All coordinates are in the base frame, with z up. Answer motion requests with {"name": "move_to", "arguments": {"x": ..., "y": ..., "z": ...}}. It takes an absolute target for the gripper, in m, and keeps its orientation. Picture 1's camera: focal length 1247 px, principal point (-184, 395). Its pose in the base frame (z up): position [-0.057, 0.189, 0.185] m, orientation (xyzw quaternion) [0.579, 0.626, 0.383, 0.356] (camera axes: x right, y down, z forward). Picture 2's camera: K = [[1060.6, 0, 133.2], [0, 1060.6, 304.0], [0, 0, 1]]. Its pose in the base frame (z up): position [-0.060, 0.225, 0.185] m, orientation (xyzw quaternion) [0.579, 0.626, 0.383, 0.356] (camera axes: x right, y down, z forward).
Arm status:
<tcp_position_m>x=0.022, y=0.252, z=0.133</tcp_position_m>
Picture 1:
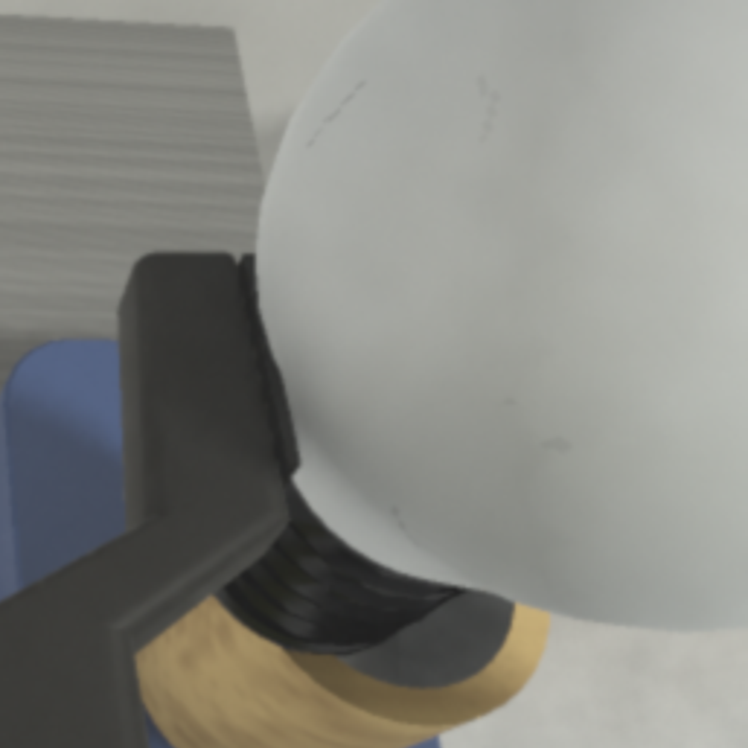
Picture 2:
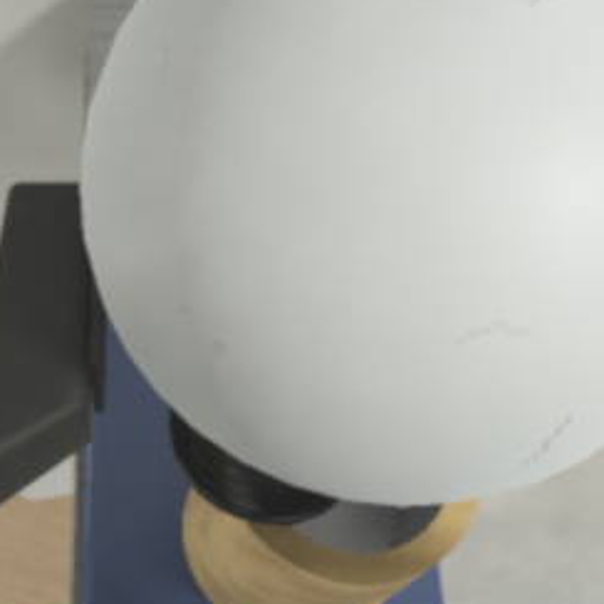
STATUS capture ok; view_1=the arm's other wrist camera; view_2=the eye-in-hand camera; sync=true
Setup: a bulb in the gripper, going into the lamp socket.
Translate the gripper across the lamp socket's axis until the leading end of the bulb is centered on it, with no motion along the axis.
{"name": "move_to", "arguments": {"x": 0.022, "y": 0.264, "z": 0.135}}
